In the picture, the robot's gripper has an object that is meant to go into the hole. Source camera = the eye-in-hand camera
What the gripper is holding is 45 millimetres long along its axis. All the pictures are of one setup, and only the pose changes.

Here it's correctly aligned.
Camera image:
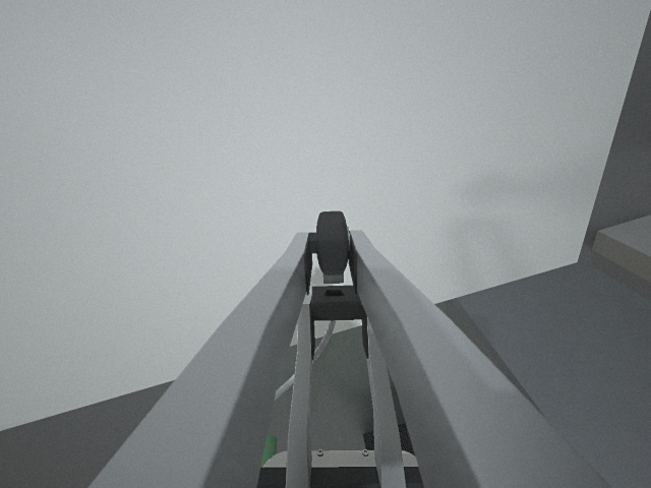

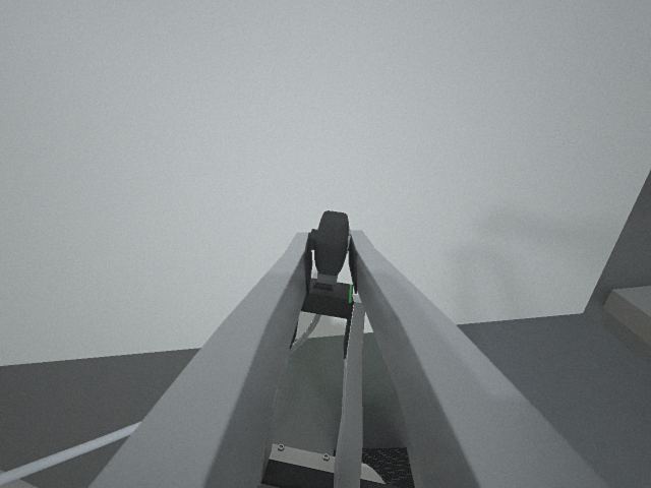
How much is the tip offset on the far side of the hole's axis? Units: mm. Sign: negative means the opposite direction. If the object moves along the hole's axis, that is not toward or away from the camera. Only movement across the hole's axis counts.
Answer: -1.5
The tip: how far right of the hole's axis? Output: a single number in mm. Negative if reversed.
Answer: 1.8
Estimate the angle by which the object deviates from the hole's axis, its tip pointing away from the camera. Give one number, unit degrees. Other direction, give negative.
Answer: 2
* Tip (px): (326, 281)
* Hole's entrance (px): (323, 286)

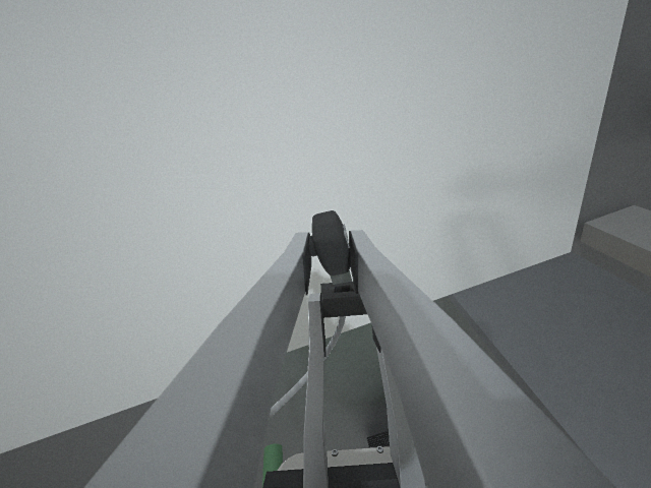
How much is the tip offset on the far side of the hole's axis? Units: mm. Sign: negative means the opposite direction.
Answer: -2.3
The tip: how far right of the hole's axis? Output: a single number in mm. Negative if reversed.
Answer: -0.4
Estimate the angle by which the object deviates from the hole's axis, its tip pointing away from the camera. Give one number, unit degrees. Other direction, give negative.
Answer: 1
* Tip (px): (342, 280)
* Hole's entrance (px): (343, 288)

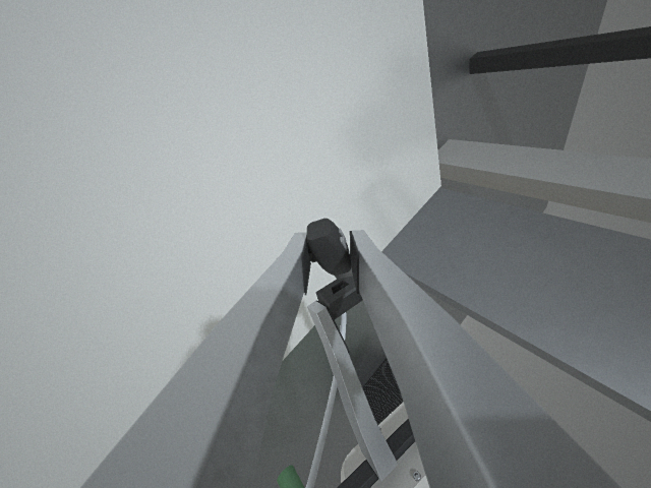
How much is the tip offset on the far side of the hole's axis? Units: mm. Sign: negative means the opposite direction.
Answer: -1.9
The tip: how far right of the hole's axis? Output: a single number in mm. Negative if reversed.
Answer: 5.5
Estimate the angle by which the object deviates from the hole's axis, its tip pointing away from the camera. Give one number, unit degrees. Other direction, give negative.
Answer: 8
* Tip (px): (345, 274)
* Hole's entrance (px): (339, 286)

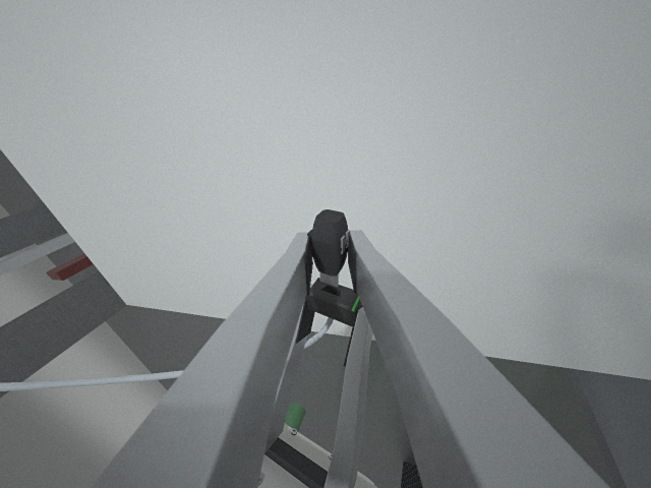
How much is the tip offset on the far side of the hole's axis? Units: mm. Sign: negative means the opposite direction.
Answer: -1.5
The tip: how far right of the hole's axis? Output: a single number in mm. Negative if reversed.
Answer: -0.8
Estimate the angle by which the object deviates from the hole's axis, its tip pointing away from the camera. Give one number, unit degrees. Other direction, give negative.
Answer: -3
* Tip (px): (330, 281)
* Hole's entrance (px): (332, 290)

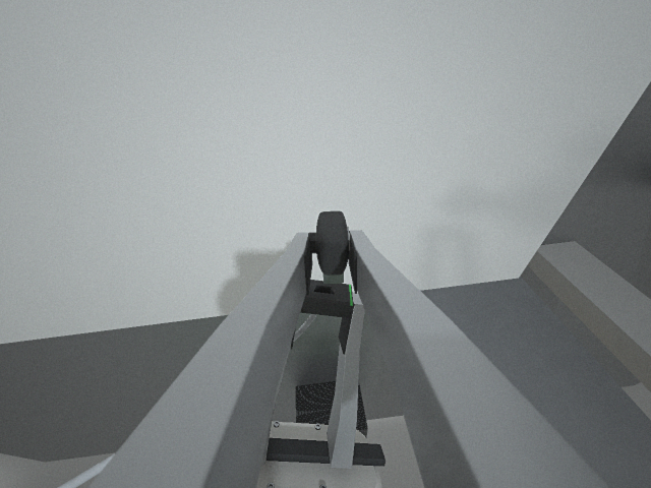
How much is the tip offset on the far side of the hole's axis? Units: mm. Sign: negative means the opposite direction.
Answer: 1.4
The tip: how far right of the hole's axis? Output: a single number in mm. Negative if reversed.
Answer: 3.7
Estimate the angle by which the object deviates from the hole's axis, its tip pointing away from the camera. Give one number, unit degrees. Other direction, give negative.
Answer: -4
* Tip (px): (333, 281)
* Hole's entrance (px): (324, 289)

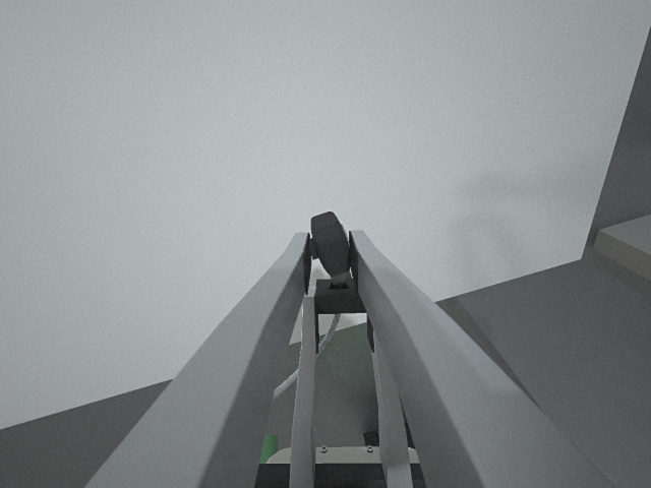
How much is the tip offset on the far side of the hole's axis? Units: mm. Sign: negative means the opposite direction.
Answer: 0.3
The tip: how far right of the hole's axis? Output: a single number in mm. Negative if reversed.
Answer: 2.0
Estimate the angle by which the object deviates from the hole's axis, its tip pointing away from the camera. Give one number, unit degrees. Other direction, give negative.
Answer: 3
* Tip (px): (341, 279)
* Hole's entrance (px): (338, 285)

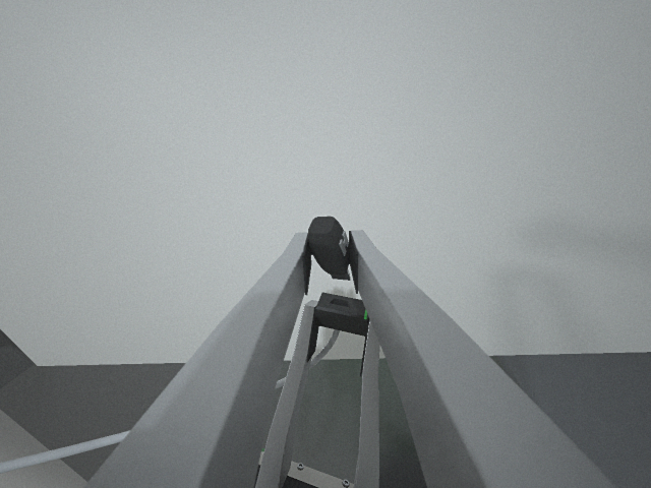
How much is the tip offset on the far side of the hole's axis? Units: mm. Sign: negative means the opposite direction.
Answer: 2.3
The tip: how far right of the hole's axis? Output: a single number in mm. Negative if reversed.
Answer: 0.4
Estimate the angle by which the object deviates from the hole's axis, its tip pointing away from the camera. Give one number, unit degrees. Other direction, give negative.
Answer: 17
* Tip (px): (342, 276)
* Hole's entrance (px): (340, 302)
